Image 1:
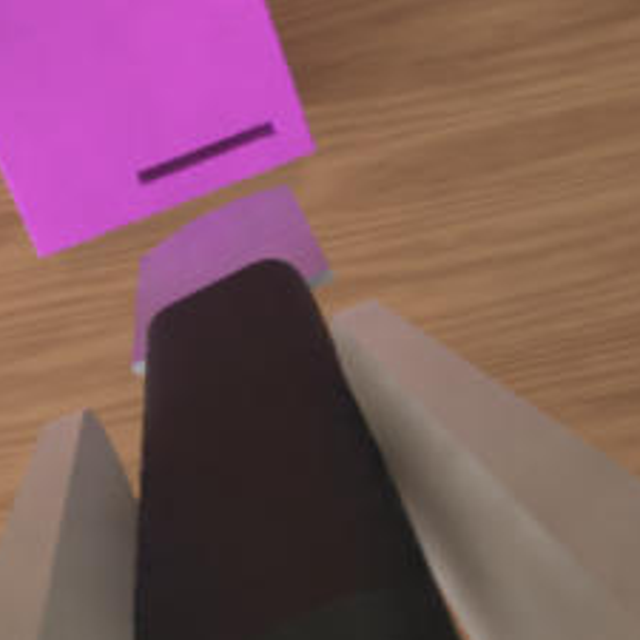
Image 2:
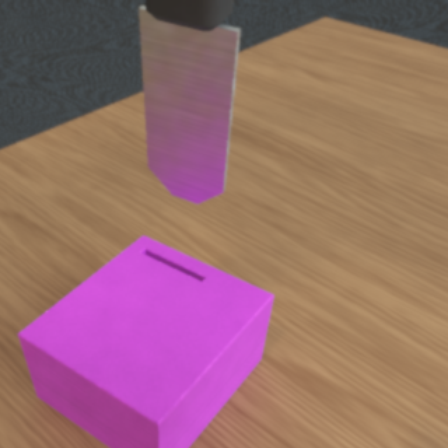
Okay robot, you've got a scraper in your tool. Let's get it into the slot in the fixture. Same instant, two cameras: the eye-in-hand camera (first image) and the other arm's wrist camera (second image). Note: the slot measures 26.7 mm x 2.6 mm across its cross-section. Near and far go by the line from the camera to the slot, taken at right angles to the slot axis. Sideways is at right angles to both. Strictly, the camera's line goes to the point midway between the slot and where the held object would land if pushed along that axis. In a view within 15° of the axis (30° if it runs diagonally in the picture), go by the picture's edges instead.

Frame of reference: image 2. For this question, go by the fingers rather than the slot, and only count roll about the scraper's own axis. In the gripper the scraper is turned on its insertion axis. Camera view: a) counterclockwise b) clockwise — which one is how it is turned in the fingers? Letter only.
a
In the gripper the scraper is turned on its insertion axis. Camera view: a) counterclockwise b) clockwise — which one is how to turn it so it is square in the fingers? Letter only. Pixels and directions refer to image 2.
b
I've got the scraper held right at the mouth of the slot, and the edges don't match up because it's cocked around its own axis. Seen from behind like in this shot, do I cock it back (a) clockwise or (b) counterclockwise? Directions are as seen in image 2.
a
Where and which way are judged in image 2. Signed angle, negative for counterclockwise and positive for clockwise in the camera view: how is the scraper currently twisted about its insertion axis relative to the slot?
-7°
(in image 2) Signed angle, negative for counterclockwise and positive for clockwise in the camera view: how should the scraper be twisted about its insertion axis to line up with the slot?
7°
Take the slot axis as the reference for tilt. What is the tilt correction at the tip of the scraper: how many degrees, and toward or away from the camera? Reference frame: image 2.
8° toward the camera
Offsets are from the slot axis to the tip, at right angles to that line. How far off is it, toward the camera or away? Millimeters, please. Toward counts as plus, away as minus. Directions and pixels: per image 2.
+1 mm
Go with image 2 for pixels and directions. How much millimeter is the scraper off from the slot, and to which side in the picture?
4 mm to the right
